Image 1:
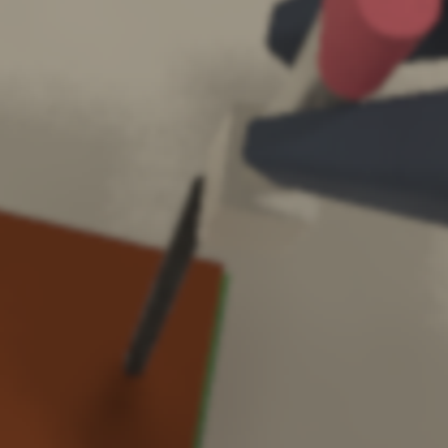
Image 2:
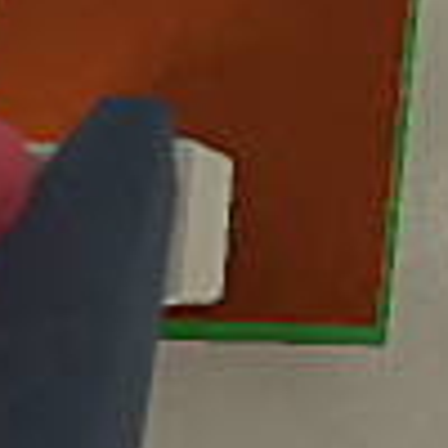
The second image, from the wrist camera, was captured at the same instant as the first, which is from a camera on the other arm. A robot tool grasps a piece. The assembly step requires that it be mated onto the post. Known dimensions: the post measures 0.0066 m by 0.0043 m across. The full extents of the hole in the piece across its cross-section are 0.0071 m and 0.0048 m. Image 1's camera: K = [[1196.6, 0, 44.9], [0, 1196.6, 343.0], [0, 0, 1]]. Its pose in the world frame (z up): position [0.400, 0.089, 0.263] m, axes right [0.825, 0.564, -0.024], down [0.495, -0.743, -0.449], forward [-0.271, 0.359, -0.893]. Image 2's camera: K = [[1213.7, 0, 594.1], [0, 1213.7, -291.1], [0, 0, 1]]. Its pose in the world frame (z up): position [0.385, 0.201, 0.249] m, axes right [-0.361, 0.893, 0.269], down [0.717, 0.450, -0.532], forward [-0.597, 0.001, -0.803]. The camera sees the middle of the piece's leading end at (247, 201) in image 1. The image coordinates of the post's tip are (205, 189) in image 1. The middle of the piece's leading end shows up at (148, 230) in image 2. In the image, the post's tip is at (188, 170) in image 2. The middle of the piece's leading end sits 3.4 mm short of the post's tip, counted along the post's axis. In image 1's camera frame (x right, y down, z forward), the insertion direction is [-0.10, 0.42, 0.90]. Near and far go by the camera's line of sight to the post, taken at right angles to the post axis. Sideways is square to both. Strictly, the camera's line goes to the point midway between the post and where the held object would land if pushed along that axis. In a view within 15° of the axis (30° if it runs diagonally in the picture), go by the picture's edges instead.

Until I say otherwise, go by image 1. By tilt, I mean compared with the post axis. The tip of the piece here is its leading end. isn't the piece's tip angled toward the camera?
no
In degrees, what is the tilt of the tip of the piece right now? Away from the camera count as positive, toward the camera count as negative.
+12°
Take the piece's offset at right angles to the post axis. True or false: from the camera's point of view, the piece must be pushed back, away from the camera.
True
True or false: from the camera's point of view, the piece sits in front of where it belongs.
True
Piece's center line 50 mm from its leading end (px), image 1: (351, 45)
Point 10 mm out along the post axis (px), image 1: (220, 152)
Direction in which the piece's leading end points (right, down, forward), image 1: [-0.06, 0.22, 0.97]
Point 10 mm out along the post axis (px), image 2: (185, 161)
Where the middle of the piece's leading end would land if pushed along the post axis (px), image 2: (150, 232)
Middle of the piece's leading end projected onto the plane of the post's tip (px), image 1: (241, 213)
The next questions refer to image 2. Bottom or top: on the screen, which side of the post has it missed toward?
bottom
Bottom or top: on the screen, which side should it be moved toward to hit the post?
top
